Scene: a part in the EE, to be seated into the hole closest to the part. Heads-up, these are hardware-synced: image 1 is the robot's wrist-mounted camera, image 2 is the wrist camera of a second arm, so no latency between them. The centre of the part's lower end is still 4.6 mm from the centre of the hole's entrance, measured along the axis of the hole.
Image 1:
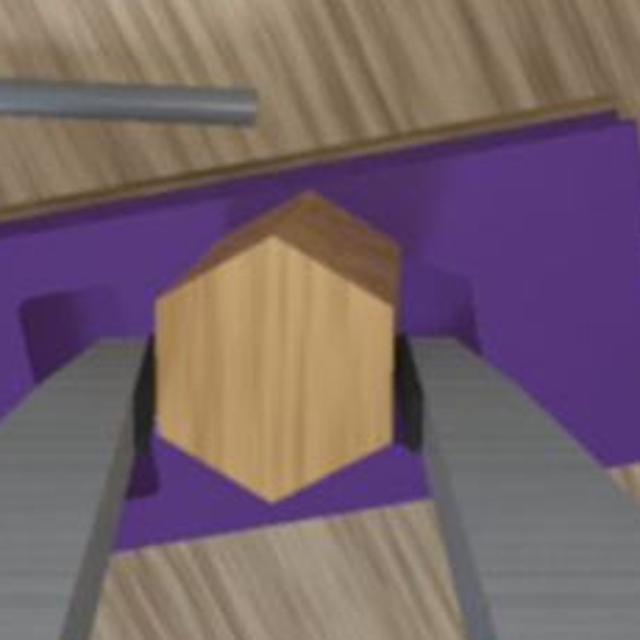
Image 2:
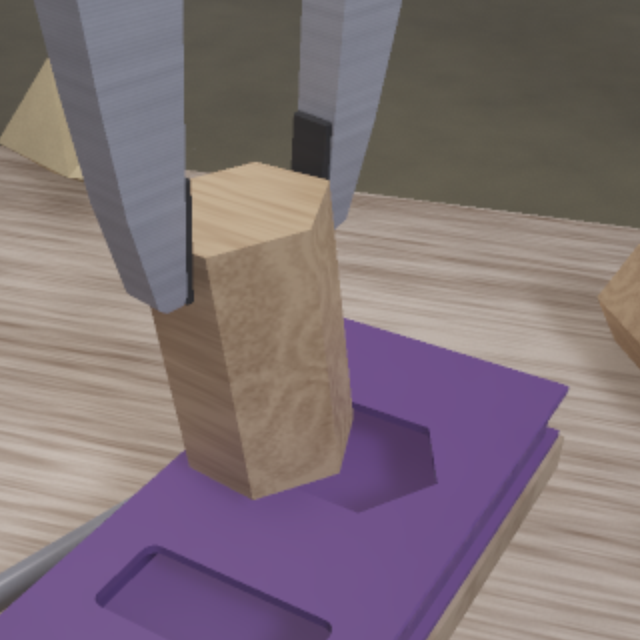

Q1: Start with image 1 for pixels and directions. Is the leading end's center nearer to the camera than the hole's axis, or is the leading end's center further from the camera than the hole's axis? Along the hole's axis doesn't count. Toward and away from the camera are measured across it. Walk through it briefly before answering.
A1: Image 1: leading end at (308, 293), hole at (385, 346)
Image 2: leading end at (272, 441), hole at (354, 453)
Let g be the gap along the axis, d the offset away from image 1's camera, and s the offset to the right in image 1
s ≈ -10.5 mm
In image 1 it looks -10.4 mm out along the axis: 0.32 g + 0.94 d + 0.08 s = -10.4
In image 2 it looks 1.3 mm out along the axis: 0.79 g - 0.28 d + 0.54 s = 1.3
Solving: g = 4.7 mm, d = -11.8 mm
Final answer: Nearer

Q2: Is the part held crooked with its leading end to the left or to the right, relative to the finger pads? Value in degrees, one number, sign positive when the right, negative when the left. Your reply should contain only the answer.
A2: 6

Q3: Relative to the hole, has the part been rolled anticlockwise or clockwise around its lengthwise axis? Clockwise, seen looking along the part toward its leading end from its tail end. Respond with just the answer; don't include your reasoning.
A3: Clockwise

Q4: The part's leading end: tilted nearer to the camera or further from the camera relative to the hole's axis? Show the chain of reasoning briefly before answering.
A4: Leading end at (308, 293)
30 mm back along its center line: (287, 338)
If it were straight, that would be at (312, 356)
The difference has a component of 20.8 px nearer to the camera
At about 7.33 px/mm, that's 20.8 / 7.33 = 2.8 mm
Its tail end leans asin(2.8 / 30) = 5° that way, so its leading end points further from the camera
Final answer: Further
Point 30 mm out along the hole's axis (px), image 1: (401, 415)
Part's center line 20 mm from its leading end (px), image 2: (257, 351)
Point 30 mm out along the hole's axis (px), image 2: (363, 315)
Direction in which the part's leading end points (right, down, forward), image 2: [0.13, 0.76, 0.64]
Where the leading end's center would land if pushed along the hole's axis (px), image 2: (272, 461)
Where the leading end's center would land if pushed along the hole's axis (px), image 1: (308, 285)

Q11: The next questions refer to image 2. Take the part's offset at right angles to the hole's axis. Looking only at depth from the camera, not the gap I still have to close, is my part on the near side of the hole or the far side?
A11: It's on the near side.

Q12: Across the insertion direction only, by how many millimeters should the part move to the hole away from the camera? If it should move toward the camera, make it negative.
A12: +3.1 mm

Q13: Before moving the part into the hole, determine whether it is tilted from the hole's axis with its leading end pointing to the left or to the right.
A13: Right

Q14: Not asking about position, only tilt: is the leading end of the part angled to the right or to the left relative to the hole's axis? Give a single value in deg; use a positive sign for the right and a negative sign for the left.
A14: 7

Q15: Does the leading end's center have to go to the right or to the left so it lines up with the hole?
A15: Right

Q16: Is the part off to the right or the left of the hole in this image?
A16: The left
